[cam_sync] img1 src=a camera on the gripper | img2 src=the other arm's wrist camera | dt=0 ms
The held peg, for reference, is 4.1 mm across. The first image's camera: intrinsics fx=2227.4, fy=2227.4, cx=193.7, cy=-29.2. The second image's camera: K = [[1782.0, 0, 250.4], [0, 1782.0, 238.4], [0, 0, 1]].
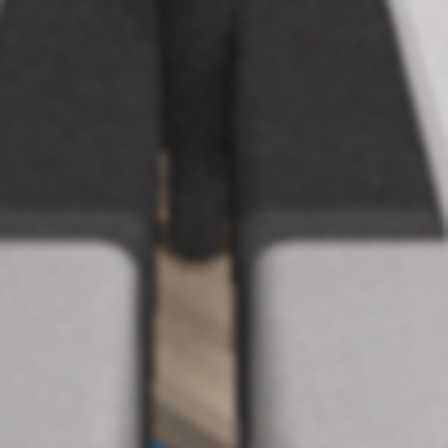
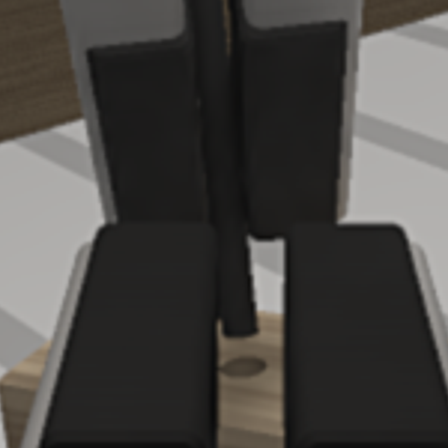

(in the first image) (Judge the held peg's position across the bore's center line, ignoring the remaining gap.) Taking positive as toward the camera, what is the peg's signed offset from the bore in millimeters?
+1.4 mm
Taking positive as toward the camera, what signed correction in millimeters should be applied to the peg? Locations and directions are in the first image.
-1.4 mm
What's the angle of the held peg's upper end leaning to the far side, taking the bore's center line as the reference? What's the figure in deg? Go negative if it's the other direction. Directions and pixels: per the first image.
+8
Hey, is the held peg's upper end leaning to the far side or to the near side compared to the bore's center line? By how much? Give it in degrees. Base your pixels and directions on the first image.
far side, 8°
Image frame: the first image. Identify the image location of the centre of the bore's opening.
[195, 236]
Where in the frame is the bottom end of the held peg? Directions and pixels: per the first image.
[195, 236]
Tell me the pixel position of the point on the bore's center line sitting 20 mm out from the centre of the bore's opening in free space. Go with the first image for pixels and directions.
[194, 146]
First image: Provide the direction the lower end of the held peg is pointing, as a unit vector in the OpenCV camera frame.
[0.00, 0.51, 0.86]
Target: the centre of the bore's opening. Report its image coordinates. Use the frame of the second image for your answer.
[243, 367]
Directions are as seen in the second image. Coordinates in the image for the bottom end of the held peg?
[240, 333]
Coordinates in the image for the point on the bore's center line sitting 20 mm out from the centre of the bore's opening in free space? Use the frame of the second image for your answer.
[225, 199]
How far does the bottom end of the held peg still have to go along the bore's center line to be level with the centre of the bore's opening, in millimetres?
4.8 mm
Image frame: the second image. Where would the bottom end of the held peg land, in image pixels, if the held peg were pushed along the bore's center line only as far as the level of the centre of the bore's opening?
[244, 372]
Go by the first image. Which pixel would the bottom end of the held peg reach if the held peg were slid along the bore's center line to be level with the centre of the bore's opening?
[195, 256]
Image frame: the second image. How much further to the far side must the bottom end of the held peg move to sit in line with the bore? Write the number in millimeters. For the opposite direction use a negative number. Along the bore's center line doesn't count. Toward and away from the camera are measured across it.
+1.4
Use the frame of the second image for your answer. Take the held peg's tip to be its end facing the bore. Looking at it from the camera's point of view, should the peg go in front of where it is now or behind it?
behind
